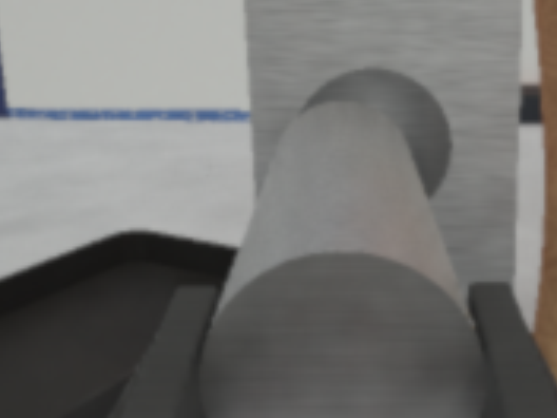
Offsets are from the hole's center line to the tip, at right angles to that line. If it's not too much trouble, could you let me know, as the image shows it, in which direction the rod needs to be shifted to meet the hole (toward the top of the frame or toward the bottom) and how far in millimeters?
Toward the top of the frame, 4.0 mm
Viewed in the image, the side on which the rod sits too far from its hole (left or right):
Left
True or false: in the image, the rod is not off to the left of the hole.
False
